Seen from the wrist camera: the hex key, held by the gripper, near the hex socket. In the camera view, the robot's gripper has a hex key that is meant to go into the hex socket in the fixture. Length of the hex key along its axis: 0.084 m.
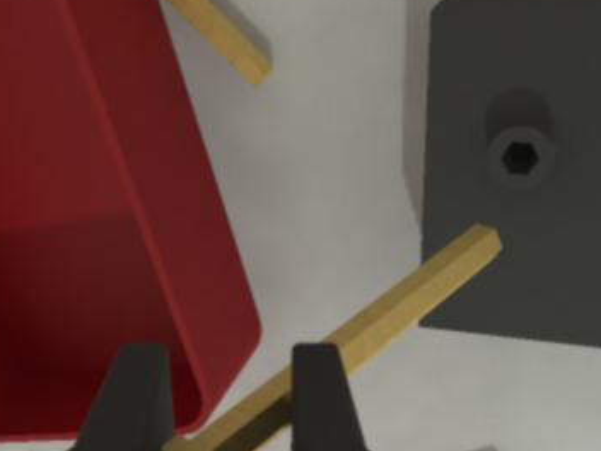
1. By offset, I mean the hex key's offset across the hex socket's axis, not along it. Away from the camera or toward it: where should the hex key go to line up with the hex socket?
Toward it
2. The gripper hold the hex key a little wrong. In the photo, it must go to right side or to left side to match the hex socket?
Right side
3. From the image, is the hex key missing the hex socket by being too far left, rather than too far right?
Yes
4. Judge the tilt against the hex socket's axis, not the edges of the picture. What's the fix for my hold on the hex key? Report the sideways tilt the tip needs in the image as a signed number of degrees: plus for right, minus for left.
-19°
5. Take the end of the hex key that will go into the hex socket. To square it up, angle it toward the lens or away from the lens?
Away from the lens
